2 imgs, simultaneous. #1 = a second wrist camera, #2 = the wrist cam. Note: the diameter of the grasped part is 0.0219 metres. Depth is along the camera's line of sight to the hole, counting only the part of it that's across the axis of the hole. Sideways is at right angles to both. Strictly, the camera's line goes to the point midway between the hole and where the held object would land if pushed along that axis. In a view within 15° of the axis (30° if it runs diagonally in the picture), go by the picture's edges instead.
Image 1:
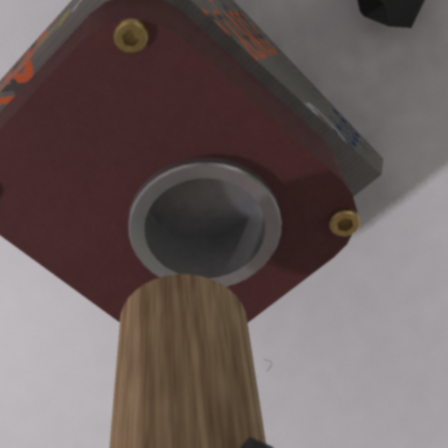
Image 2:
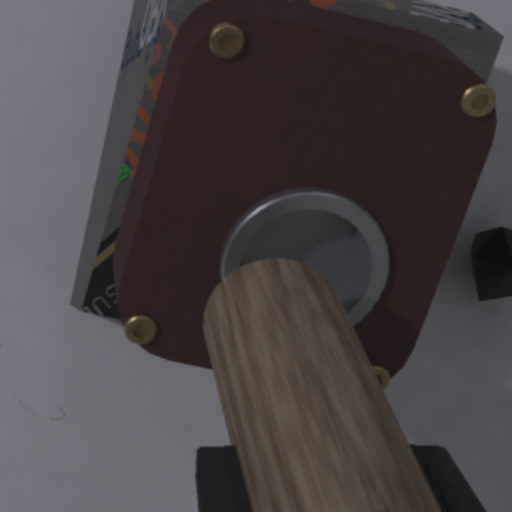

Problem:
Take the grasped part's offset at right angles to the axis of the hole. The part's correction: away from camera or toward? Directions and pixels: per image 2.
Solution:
Away from the camera.

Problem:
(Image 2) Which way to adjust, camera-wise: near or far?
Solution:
Far.

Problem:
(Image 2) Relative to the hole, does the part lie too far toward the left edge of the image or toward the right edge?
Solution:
It lies too far toward the left edge.

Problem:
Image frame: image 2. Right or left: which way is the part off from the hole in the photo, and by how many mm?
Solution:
Left, 8.2 mm

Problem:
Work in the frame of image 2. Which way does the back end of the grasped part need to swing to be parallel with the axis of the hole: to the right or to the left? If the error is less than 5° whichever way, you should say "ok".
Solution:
ok
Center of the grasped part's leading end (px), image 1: (183, 325)
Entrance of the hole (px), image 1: (204, 230)
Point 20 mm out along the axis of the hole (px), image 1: (210, 301)
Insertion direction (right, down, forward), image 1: [0.05, -0.42, 0.90]
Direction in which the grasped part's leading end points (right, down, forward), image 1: [0.05, -0.42, 0.90]
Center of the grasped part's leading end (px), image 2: (272, 320)
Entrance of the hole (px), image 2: (305, 270)
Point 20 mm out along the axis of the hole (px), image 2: (332, 329)
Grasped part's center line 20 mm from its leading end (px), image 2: (297, 391)
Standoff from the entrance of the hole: 17.3 mm
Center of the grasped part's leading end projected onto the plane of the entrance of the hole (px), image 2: (254, 270)
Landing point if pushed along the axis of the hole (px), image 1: (181, 262)
